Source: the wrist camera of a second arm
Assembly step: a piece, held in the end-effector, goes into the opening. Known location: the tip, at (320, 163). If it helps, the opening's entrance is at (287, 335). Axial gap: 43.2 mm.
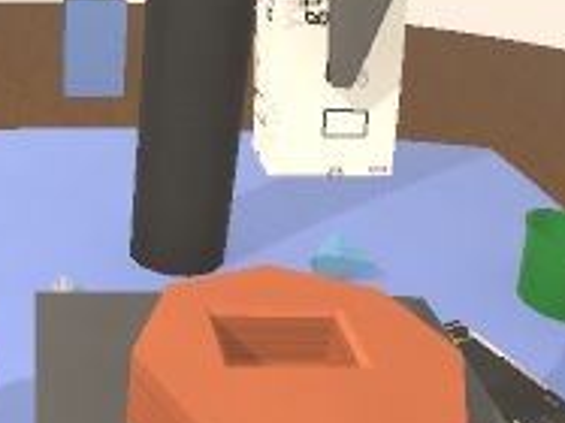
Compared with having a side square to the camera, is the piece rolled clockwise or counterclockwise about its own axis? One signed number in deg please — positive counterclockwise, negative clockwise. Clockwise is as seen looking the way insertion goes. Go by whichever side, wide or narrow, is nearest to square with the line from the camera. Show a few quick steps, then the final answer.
Across its tip, its midline runs from (264, 163) to (374, 164)
Square to the camera, that would run from (263, 158) to (376, 170)
So it's rolled about 16° counterclockwise
Answer: 16

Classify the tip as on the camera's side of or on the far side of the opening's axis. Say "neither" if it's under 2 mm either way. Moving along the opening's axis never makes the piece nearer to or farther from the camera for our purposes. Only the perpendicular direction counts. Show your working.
Tip at (320, 163), opening at (287, 335)
Gap along the axis ≈ 43.2 mm
Pushed straight in, it lands at (286, 343)
Its miss has a component of 7.4 px towards the camera
Scale that way ≈ 2.35 px/mm
Offset = 7.4 / 2.35 = 3.1 mm
Answer: Camera's side

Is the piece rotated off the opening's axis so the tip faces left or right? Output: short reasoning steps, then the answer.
Tip at (320, 163)
20 mm back along its center line: (326, 67)
If it were straight, that would be at (335, 68)
The difference has a component of 8.4 px left
At about 5.24 px/mm, that's 8.4 / 5.24 = 1.6 mm
Its top leans asin(1.6 / 20) = 5° that way, so its tip points right
Answer: Right
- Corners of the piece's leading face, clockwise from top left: (257, 151), (364, 152), (384, 177), (271, 176)
